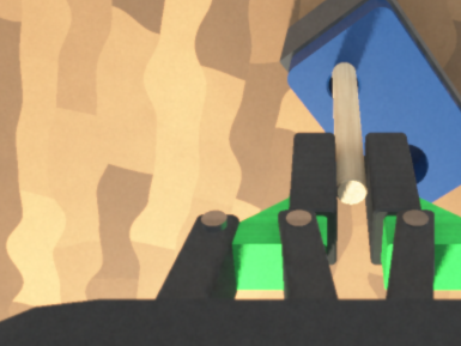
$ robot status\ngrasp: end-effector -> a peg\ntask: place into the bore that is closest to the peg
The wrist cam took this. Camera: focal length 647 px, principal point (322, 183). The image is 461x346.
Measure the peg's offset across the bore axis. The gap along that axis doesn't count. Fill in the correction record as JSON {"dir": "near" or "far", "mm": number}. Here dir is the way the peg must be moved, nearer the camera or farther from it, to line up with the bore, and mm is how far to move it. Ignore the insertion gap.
{"dir": "far", "mm": 3.9}

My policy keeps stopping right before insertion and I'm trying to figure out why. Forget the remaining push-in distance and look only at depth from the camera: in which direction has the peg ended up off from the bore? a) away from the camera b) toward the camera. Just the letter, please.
b

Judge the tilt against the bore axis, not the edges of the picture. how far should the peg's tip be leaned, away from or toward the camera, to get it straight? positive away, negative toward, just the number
+9.3°
